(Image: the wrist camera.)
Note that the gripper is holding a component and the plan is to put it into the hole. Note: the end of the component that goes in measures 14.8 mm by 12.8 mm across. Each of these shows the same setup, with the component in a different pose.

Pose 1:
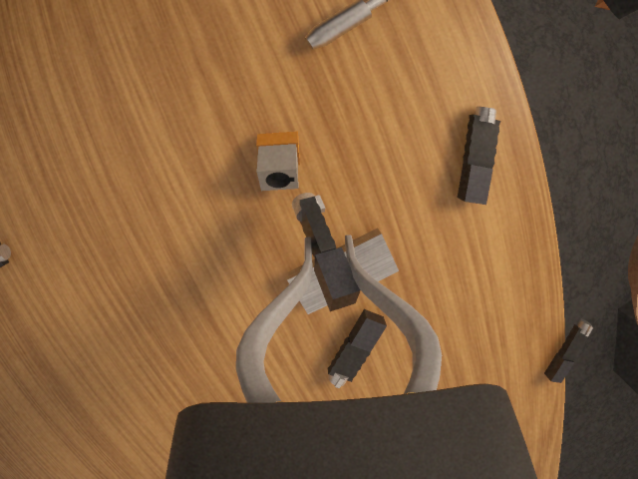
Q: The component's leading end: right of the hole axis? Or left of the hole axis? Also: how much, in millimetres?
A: right, 12.9 mm

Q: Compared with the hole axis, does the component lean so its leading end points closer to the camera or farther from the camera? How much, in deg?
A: farther, 1°

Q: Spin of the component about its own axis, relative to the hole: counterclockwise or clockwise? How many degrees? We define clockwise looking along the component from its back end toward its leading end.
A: clockwise, 4°

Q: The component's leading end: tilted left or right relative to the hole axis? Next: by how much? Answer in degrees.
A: left, 17°

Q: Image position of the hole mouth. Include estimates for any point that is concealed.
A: x=278, y=180

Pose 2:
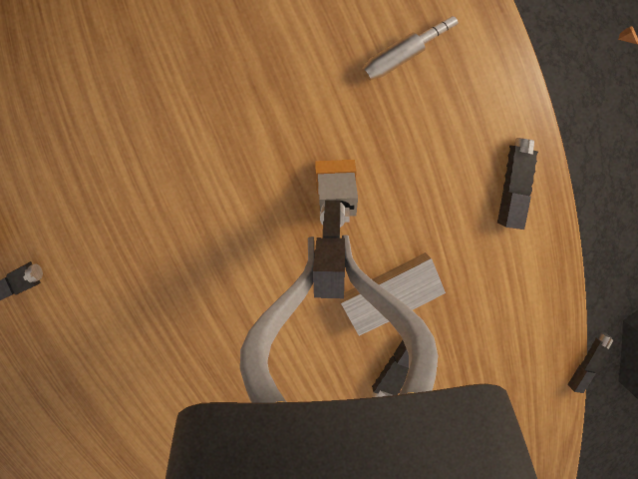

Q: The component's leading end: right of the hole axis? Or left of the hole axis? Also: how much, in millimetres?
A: left, 3.0 mm

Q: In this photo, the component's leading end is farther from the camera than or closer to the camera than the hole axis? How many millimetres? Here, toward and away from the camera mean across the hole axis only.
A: closer, 3.9 mm

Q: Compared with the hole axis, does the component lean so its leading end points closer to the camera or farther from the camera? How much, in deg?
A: farther, 22°

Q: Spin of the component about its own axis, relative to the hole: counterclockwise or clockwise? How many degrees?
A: 0°

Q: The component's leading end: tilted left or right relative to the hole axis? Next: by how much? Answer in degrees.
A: right, 4°

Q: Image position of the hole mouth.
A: x=338, y=208

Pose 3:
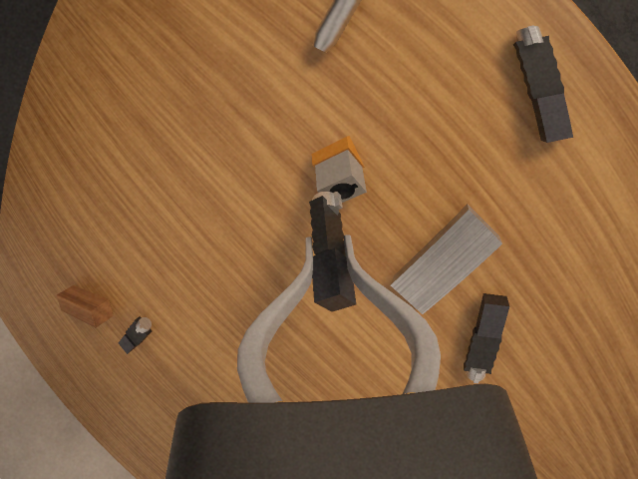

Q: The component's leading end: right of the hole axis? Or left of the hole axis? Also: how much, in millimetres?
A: left, 9.3 mm

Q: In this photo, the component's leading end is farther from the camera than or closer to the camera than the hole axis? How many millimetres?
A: farther, 0.4 mm

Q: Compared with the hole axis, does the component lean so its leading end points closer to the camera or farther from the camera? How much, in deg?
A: 0°

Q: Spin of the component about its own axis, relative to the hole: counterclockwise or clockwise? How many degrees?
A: clockwise, 1°

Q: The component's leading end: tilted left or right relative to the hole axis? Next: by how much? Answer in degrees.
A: left, 1°

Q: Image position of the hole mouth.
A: x=342, y=191

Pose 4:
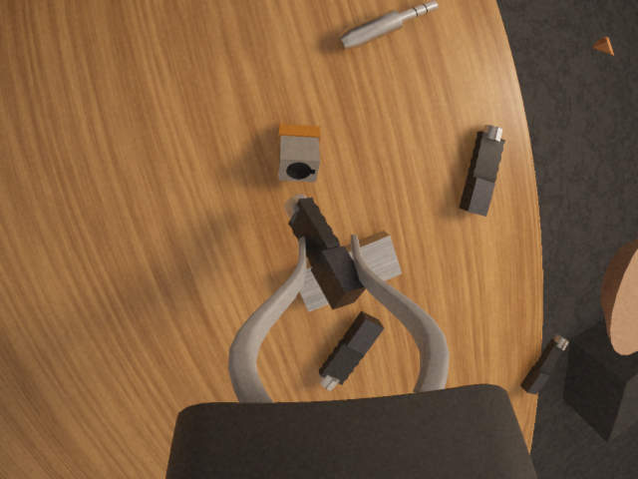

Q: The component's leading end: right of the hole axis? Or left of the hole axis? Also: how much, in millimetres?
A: left, 2.0 mm

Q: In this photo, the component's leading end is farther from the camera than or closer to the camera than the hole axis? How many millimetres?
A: farther, 5.0 mm

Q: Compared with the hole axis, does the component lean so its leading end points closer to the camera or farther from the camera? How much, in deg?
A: closer, 1°

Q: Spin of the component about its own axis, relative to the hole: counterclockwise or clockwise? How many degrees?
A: clockwise, 14°

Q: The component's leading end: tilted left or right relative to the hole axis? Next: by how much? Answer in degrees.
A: left, 24°

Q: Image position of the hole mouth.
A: x=298, y=171

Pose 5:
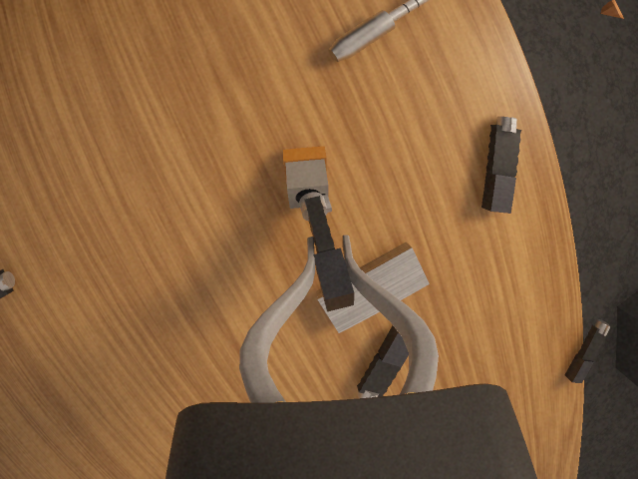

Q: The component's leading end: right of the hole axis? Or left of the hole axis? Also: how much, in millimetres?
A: right, 1.3 mm

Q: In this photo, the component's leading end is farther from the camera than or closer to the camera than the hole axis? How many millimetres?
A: farther, 1.0 mm

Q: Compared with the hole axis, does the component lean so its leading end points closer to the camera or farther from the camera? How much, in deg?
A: 0°

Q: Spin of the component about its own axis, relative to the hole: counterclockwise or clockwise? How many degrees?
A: counterclockwise, 3°

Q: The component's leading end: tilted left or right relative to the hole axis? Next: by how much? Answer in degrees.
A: left, 8°

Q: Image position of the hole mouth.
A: x=308, y=197

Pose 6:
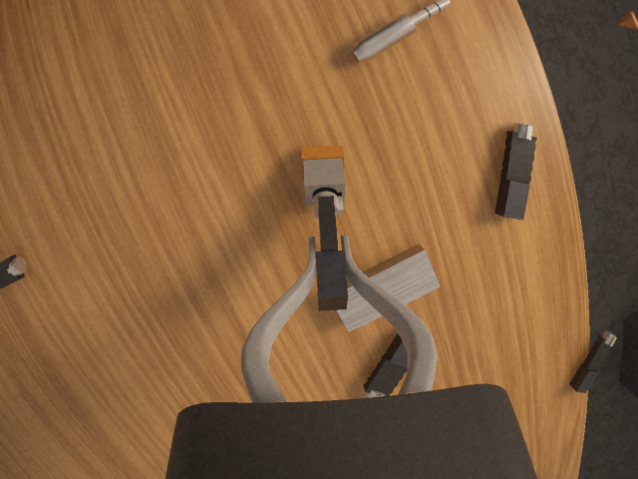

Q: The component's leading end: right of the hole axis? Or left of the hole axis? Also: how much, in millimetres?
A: 0.0 mm

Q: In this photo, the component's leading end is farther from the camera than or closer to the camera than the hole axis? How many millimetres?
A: 0.0 mm

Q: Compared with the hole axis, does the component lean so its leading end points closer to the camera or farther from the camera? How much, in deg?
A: 0°

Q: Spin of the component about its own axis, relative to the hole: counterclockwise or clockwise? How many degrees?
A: 0°

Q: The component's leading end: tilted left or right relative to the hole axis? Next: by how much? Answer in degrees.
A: 0°

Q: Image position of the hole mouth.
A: x=325, y=195

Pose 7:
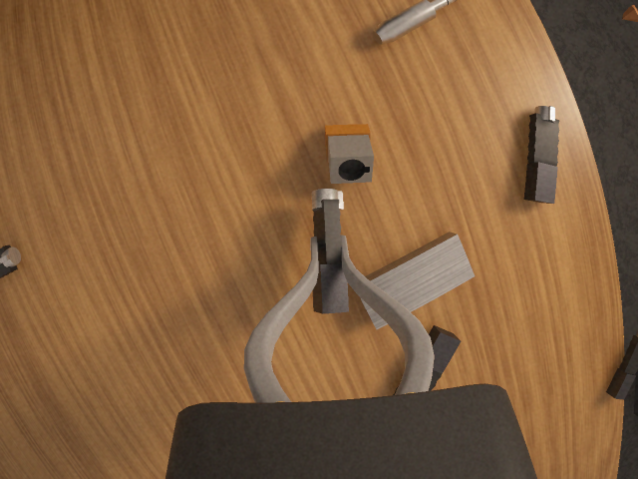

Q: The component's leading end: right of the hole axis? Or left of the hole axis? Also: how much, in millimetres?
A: left, 14.1 mm

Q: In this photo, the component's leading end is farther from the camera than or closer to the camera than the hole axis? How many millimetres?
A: farther, 6.4 mm

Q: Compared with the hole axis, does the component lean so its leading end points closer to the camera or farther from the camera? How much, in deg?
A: closer, 35°

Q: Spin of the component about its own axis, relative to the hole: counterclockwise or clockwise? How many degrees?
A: clockwise, 17°

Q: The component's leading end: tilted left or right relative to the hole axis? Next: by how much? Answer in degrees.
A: right, 4°

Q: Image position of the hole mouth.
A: x=351, y=170

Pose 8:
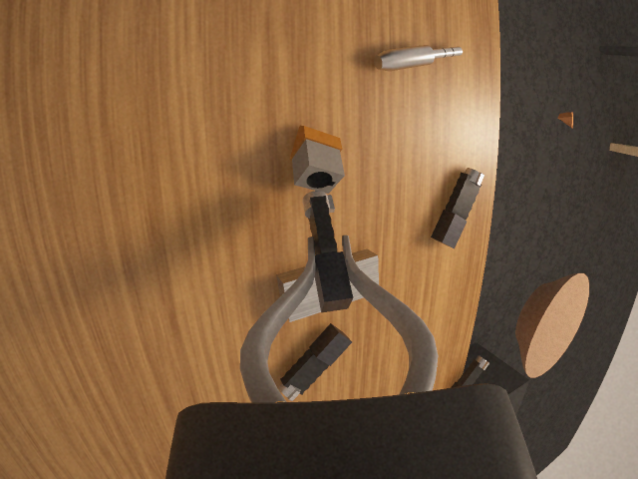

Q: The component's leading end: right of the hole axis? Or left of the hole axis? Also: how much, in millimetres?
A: left, 3.5 mm

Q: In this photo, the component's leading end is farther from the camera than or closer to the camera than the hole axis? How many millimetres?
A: farther, 5.1 mm

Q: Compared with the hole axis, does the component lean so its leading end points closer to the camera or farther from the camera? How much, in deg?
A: closer, 3°

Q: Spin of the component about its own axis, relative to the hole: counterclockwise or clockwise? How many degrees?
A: counterclockwise, 25°

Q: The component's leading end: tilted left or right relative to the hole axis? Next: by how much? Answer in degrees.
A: left, 4°

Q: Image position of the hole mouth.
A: x=319, y=180
